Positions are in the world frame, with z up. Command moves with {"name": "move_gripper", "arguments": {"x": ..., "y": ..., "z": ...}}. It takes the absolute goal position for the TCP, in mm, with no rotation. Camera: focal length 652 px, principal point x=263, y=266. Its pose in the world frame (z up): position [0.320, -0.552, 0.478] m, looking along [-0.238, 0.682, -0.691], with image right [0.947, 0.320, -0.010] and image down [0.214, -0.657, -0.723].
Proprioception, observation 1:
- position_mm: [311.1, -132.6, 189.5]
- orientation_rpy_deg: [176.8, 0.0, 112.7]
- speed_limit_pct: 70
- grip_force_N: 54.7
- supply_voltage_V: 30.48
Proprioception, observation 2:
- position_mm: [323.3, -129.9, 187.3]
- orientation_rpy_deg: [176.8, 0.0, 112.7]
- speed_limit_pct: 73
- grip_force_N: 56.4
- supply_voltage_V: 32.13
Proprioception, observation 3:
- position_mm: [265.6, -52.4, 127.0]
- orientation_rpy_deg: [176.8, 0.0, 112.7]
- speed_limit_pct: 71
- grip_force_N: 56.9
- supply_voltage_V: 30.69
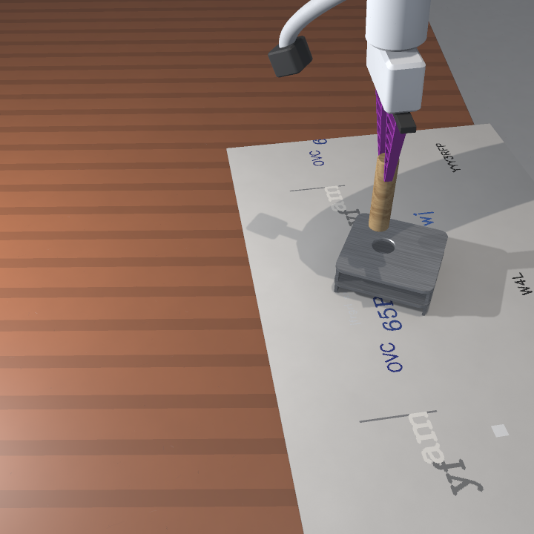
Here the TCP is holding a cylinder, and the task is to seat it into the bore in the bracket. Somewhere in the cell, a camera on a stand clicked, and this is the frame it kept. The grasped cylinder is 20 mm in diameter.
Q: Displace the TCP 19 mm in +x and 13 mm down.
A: {"name": "move_gripper", "arguments": {"x": 284.6, "y": -52.4, "z": 114.0}}
